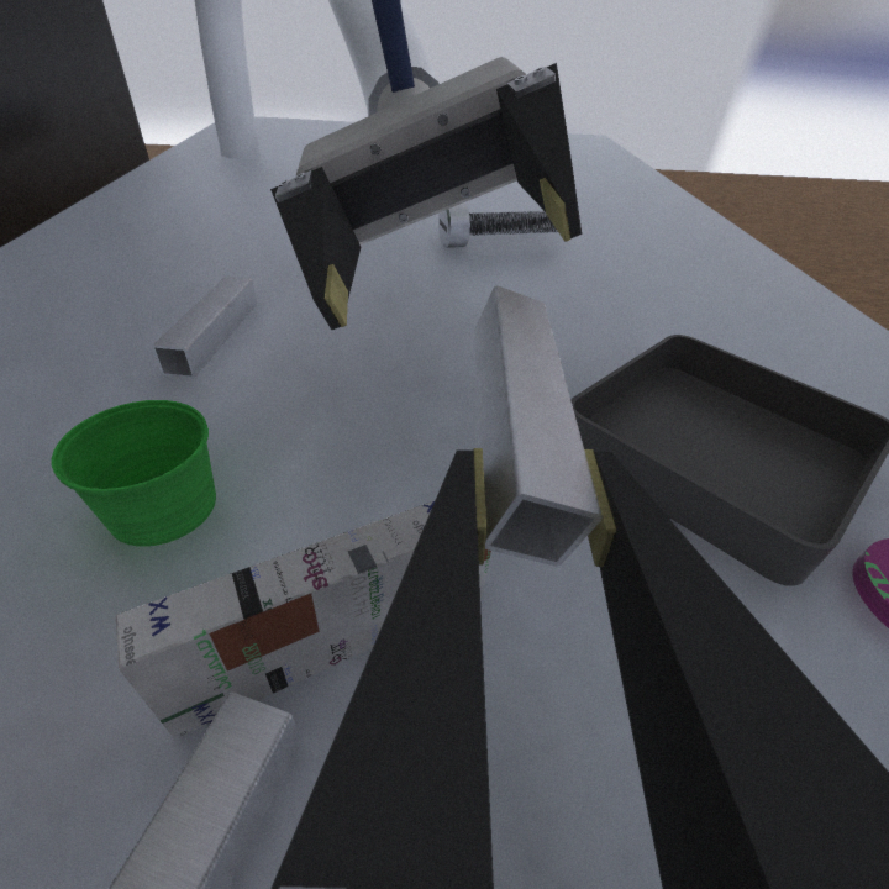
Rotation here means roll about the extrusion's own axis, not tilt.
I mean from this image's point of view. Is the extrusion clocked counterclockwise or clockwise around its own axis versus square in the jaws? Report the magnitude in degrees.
Clockwise, 20°
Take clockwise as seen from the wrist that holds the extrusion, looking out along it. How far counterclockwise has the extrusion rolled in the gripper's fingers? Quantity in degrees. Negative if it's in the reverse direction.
-20
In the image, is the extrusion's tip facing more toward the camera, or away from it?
Away
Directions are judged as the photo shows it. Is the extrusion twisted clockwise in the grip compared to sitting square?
Yes
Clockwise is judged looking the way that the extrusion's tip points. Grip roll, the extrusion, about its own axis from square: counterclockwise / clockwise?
Clockwise
